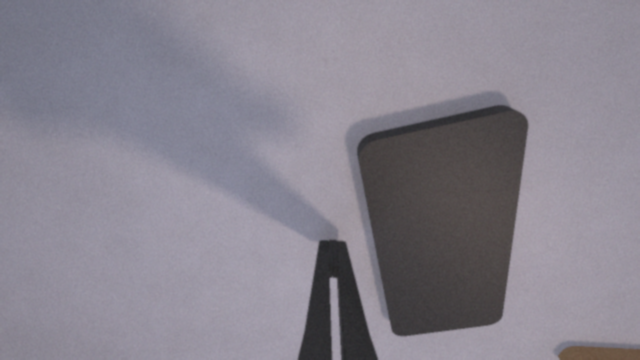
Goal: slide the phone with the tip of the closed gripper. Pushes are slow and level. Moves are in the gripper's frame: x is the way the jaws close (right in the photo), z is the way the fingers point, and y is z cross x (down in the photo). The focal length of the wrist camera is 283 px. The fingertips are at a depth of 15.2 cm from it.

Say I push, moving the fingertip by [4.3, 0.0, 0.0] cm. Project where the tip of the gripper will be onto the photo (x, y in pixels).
[411, 247]

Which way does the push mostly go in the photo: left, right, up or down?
right

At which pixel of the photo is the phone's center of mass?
[440, 247]

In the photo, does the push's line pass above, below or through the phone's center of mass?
Through it

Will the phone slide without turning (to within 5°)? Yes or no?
Yes

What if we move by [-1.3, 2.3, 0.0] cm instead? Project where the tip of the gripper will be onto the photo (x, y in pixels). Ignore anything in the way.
[306, 274]
